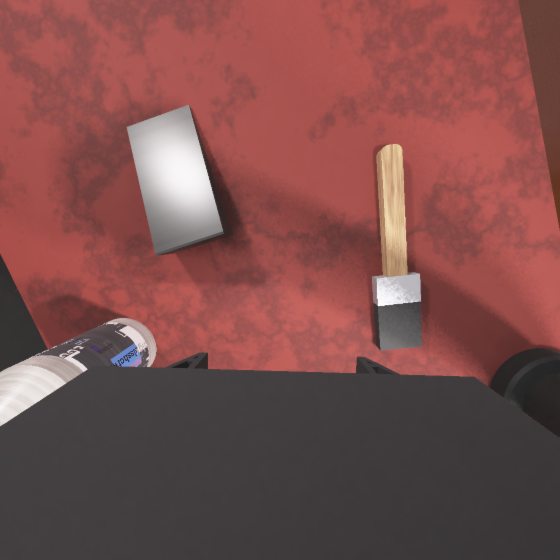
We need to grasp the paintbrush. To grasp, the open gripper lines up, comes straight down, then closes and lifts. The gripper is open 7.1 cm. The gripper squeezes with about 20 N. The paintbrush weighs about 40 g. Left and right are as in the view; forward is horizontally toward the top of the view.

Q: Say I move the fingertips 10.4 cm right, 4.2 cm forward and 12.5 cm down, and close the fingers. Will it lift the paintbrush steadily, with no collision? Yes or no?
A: Yes

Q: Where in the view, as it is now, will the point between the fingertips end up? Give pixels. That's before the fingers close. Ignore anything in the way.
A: (395, 261)
